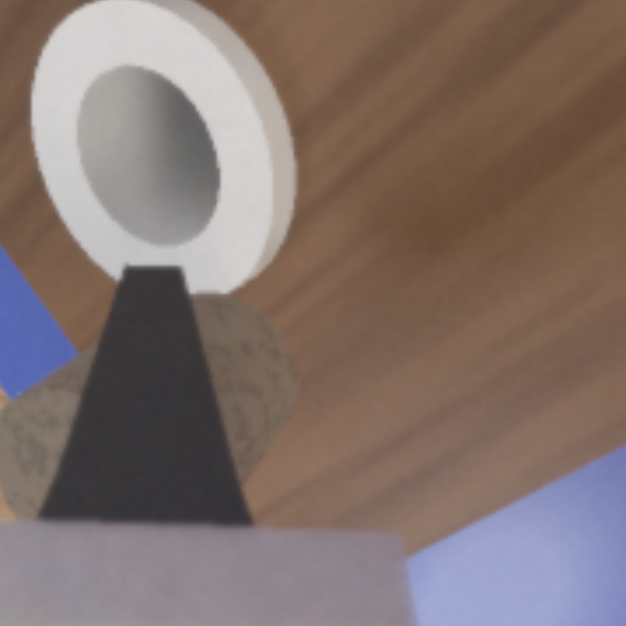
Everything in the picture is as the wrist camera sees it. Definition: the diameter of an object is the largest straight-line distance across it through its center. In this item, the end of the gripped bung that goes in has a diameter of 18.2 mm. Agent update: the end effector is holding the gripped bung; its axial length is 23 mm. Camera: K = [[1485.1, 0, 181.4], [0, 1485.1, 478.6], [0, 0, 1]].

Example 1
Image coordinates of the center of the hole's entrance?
x=146, y=158
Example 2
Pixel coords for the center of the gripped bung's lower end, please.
x=227, y=365
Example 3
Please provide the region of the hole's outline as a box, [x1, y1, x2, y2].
[76, 65, 219, 246]
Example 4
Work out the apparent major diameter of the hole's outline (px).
190
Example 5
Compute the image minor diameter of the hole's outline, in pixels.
131
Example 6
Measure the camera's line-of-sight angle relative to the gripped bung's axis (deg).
44
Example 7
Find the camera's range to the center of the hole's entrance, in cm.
15.2 cm
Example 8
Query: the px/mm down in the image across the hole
10.2
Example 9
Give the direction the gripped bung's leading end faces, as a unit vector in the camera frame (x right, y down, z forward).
[0.54, -0.51, 0.67]
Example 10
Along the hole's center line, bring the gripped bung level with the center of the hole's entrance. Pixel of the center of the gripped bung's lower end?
x=301, y=316
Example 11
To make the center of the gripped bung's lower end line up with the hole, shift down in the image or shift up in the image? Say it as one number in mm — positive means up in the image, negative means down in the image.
21.0
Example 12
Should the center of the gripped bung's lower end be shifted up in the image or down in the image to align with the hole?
up
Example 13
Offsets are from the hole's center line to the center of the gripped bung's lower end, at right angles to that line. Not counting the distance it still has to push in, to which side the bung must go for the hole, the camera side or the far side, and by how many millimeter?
To the far side, 8.2 mm.
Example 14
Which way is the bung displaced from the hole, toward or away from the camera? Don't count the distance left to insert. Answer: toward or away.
toward
